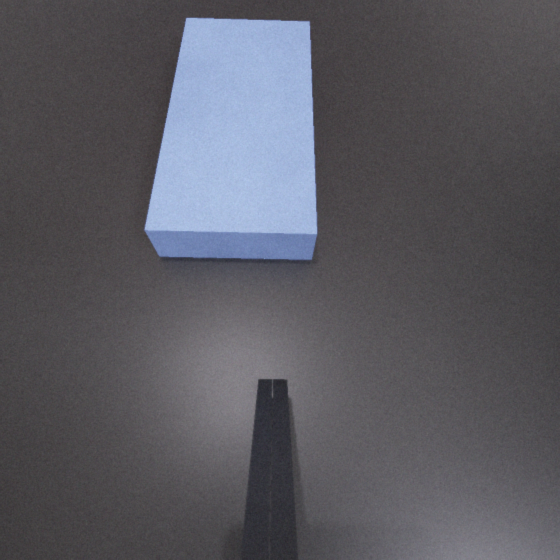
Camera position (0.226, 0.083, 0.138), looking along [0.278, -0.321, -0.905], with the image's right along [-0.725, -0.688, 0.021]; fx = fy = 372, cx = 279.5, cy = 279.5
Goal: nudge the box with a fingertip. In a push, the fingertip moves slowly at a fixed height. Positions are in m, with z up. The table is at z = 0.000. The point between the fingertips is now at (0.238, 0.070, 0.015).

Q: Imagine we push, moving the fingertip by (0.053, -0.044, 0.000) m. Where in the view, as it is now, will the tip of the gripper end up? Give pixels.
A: (254, 214)

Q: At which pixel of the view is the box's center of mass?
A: (242, 126)

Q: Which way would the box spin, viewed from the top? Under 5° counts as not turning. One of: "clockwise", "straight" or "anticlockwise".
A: straight
